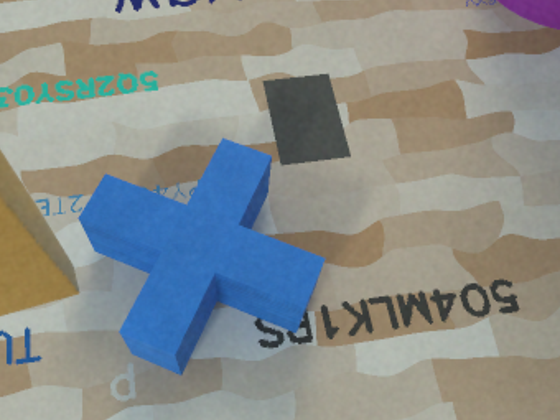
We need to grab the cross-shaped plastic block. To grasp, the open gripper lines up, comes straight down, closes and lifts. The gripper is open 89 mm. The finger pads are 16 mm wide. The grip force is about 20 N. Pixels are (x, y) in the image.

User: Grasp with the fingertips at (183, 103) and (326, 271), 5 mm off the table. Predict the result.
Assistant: A finger hits the cross-shaped plastic block on the way in.
